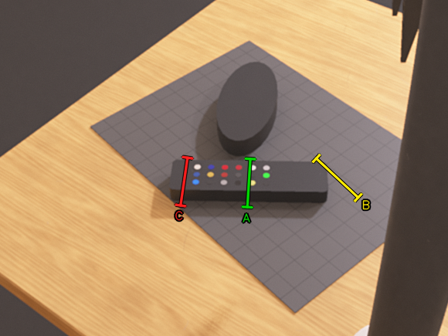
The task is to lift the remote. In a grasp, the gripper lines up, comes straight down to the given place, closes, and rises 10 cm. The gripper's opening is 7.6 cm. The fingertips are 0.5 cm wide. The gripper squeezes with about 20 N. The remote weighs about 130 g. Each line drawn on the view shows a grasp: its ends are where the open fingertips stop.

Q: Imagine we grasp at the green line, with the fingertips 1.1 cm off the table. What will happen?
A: It's held firmly, and lifts cleanly.
